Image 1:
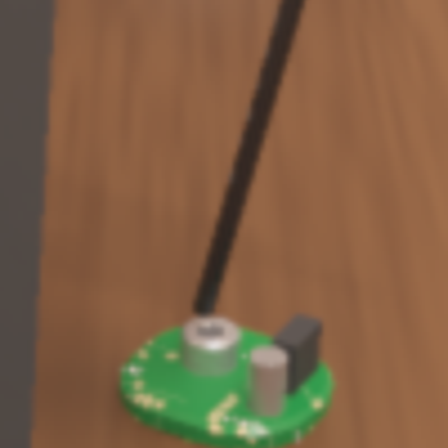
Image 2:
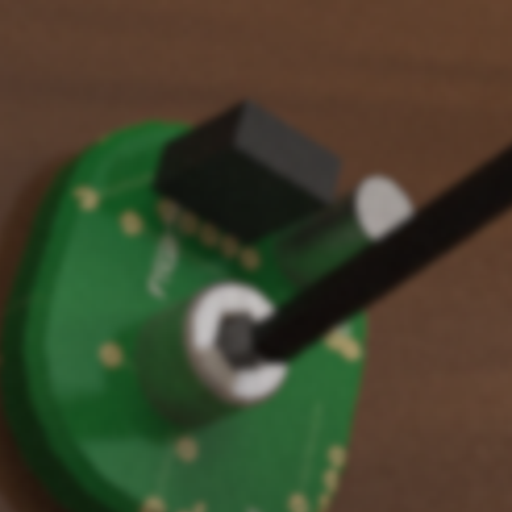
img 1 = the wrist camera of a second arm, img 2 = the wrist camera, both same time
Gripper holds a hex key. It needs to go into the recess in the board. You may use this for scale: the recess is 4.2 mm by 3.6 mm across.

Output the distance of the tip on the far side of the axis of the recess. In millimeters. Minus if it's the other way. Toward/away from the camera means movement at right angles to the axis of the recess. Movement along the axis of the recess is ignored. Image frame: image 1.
+1
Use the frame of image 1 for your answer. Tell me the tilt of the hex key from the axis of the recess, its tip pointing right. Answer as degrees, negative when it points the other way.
-11
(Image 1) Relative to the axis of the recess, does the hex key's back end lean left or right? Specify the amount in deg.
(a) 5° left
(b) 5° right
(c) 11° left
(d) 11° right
d
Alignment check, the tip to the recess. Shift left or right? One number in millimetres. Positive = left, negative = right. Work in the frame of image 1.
-1
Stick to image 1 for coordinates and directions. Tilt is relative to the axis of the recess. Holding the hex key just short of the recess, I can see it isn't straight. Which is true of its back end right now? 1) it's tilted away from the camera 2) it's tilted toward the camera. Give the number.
2
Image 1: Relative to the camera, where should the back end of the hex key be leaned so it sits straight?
Away from the camera
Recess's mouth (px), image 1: (210, 330)
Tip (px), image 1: (202, 311)
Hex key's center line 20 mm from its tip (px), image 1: (235, 196)
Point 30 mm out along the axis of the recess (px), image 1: (219, 138)
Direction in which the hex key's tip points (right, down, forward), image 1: [-0.26, 0.82, 0.51]
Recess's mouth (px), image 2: (241, 340)
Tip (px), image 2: (266, 347)
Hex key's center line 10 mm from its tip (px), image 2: (385, 264)
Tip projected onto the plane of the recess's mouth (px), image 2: (237, 360)
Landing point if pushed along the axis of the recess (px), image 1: (201, 327)
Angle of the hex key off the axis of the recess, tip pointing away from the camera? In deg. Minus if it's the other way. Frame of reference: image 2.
-10
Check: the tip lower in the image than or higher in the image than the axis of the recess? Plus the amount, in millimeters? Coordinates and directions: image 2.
1 mm lower
